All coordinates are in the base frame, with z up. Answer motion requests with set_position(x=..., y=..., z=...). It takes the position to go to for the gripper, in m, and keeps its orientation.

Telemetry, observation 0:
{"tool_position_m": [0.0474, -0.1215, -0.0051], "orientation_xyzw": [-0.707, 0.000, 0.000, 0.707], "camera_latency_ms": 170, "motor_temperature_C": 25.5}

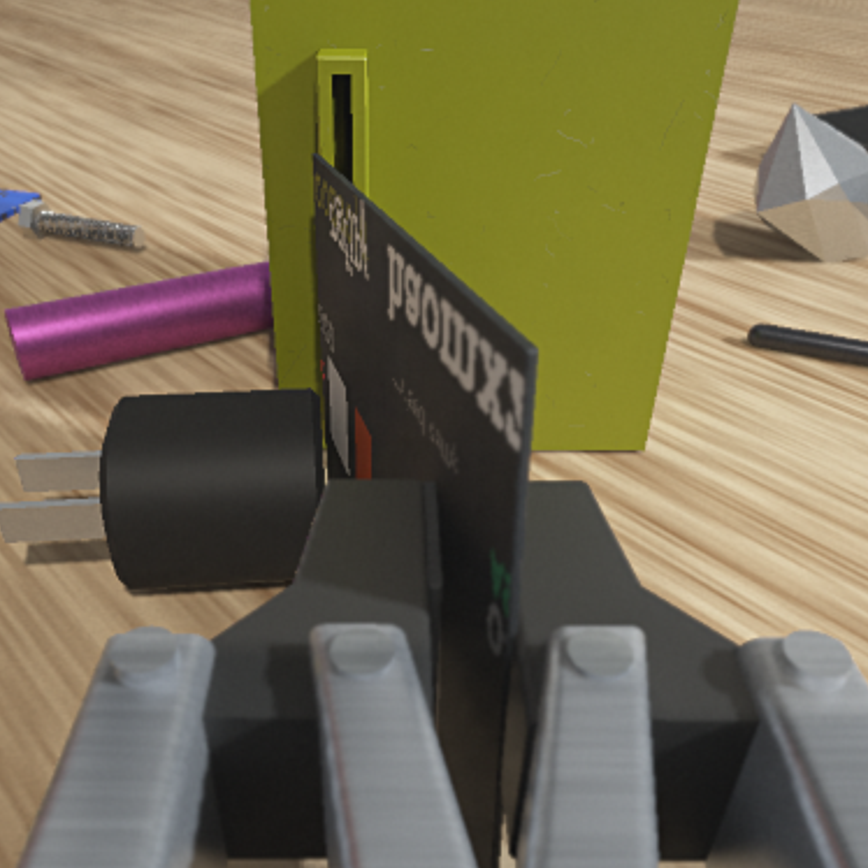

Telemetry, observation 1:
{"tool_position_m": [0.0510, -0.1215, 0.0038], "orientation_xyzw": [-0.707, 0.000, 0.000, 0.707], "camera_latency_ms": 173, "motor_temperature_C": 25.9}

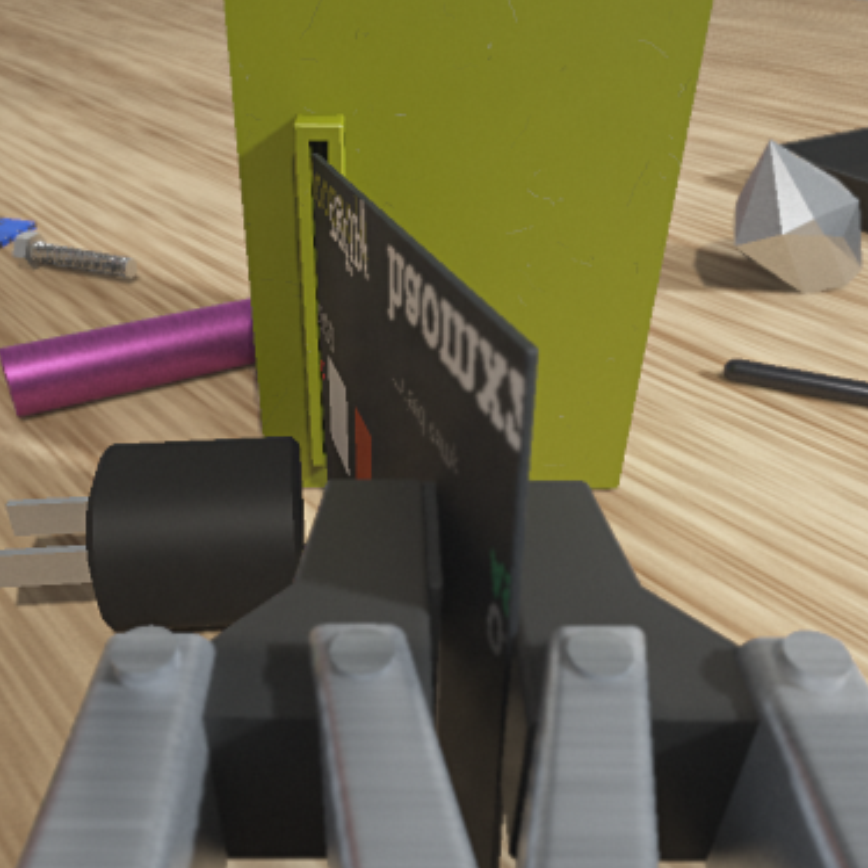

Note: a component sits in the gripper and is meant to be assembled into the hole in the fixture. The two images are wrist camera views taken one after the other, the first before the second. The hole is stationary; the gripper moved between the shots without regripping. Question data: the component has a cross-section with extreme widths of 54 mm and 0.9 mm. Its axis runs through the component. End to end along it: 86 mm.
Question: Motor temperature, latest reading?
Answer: 25.9 C
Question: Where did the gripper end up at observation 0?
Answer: [0.0474, -0.1215, -0.0051]
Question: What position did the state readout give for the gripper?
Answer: [0.0510, -0.1215, 0.0038]
